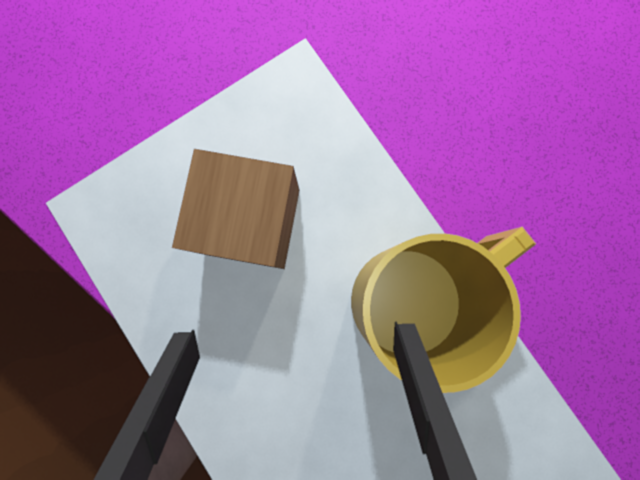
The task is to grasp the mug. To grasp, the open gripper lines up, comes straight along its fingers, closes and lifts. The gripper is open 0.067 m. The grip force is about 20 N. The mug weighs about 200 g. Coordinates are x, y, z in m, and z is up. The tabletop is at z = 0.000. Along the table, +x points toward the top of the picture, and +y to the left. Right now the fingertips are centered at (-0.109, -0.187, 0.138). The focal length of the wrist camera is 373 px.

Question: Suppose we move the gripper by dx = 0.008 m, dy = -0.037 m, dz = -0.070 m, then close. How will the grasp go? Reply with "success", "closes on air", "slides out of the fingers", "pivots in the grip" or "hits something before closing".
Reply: success
